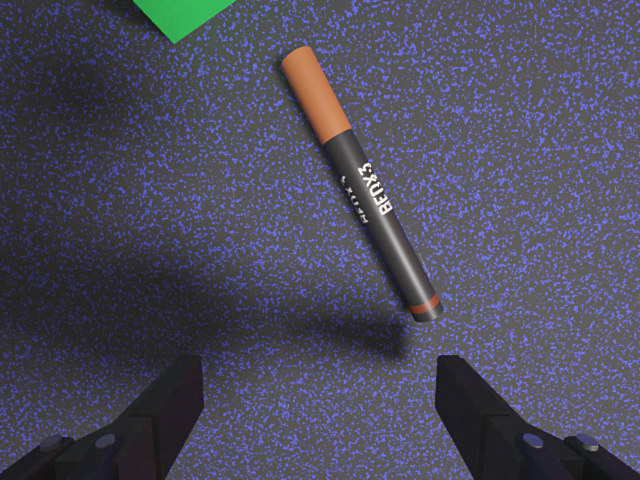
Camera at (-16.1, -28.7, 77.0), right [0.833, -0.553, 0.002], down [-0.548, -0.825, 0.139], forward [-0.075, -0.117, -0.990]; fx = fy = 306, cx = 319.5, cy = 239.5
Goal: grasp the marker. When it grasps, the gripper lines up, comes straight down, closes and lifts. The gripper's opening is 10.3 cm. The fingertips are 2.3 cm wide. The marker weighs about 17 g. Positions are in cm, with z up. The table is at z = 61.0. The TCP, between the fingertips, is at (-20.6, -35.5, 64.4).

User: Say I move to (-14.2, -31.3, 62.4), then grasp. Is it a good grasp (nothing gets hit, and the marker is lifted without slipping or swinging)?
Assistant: No
